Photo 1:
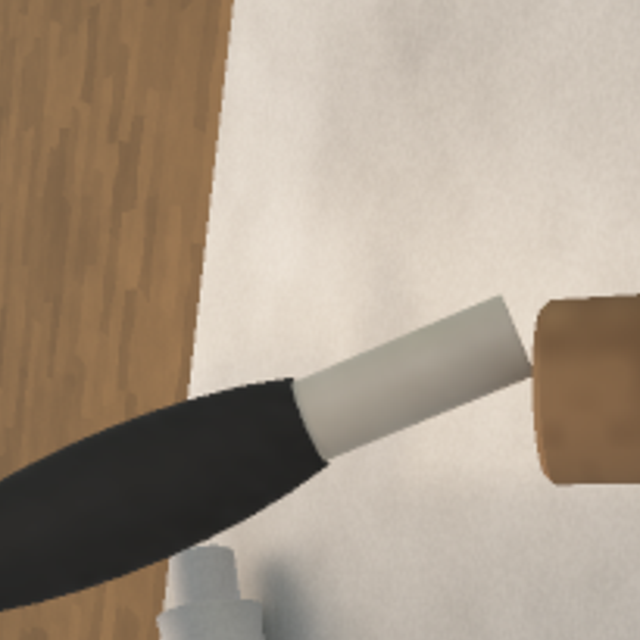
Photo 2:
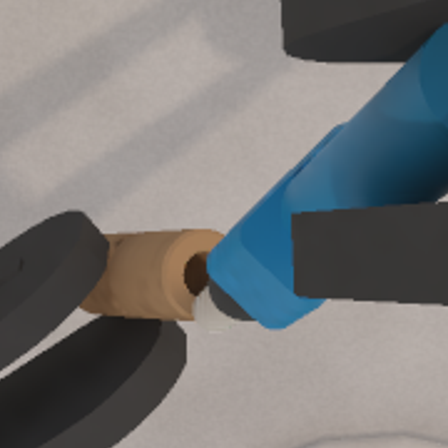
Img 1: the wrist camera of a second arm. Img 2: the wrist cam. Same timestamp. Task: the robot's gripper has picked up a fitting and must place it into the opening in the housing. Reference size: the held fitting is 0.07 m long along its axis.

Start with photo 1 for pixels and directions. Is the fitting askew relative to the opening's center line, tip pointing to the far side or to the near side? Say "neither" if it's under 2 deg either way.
far side

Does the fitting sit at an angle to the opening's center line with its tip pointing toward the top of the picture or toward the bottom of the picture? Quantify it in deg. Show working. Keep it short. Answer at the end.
Tip at x=518, y=334
20 mm back along its center line: x=147, y=489
If it were straight, that would be at x=134, y=356
The difference has a component of 132.2 px toward the bottom of the picture
At about 19.09 px/mm, that's 132.2 / 19.09 = 6.9 mm
Its rear end leans asin(6.9 / 20) = 20° that way, so its tip points toward the top of the picture
Answer: up, 20 deg

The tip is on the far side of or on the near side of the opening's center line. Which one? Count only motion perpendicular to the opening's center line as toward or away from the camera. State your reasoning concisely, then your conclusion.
Photo 1: tip at x=518, y=334, opening at x=545, y=392
Photo 2: tip at x=214, y=310, opening at x=205, y=275
Let g be the gap along the axis, d the offset away from photo 1's camera, and s the offset downward in photo 1
s ≈ -2.9 mm
In photo 1 it looks 1.2 mm out along the axis: 0.99 g - 0.15 d = 1.2
In photo 2 it looks 0.8 mm out along the axis: 0.5 g + 0.68 d - 0.54 s = 0.8
Solving: g = 0.9 mm, d = -1.8 mm
Answer: near side
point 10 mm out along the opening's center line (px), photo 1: x=346, y=401
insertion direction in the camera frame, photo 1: [0.91, -0.02, -0.41]
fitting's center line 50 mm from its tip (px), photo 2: x=365, y=183
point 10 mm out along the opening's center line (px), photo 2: x=262, y=275
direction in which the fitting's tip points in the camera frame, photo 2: [0.07, 0.22, 0.97]
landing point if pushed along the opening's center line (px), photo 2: x=209, y=310
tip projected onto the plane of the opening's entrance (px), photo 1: x=537, y=333
